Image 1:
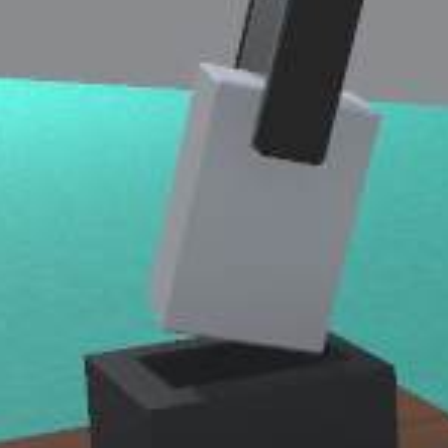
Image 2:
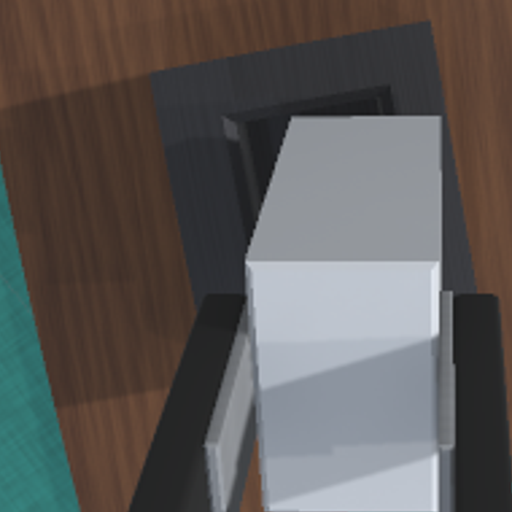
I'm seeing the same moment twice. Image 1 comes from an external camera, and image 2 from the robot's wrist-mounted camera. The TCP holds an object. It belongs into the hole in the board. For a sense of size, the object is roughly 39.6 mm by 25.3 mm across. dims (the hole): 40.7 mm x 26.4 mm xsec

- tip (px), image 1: [232, 326]
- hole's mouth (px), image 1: [242, 358]
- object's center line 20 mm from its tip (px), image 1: [250, 250]
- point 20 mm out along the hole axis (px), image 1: [237, 277]
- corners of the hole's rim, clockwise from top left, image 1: [144, 358], [298, 333], [341, 357], [180, 385]
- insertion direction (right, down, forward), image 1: [0.04, 0.98, 0.19]
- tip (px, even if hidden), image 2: [368, 222]
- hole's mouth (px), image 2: [328, 222]
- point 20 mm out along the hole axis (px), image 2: [328, 237]
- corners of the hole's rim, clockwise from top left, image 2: [235, 124], [380, 97], [420, 317], [278, 344]
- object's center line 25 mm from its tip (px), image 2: [360, 283]
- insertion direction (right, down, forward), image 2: [-0.09, -0.18, 0.98]
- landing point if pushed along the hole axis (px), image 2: [367, 217]
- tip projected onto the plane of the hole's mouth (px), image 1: [233, 350]
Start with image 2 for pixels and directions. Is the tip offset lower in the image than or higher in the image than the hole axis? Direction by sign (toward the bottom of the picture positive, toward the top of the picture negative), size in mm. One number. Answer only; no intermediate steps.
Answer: -1
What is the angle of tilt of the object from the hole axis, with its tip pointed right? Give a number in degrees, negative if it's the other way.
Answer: 4.8
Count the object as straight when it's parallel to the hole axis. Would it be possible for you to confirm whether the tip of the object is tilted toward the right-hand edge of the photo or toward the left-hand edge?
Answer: It is tilted toward the right-hand edge.
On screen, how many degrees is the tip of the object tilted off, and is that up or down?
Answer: 15.3°, up
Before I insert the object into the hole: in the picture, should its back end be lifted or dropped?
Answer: Lifted
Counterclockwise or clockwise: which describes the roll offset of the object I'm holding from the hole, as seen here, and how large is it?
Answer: Clockwise, 9.1°.
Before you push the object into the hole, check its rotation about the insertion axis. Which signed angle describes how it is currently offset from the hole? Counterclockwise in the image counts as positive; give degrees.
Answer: -9.1°
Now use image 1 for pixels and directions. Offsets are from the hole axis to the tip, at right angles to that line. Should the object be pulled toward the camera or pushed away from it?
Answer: pulled
